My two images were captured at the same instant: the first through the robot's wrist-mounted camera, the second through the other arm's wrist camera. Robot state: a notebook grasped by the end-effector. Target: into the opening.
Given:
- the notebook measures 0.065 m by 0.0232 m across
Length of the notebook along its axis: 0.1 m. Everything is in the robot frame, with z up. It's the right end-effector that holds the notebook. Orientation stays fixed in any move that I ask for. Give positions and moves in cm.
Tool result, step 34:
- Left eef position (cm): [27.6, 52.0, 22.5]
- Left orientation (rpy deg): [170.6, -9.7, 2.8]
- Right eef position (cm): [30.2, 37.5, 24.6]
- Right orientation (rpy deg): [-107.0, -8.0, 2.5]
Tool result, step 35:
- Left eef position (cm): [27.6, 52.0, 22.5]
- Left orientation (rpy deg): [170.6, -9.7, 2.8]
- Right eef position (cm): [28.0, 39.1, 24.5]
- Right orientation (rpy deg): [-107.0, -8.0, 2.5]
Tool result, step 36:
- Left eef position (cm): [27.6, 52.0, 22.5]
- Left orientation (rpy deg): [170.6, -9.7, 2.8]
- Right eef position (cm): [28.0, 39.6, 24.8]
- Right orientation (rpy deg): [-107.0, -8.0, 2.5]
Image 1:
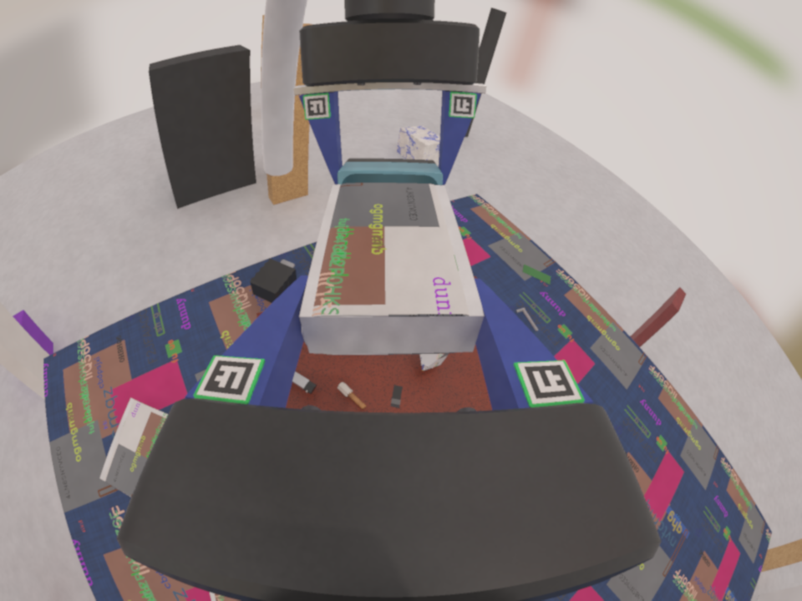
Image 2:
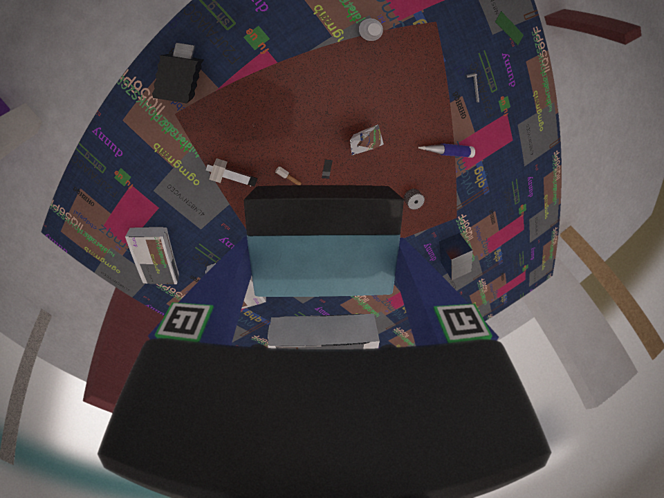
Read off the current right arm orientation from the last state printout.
[-107.0, -8.0, 2.5]
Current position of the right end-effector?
[28.0, 39.6, 24.8]
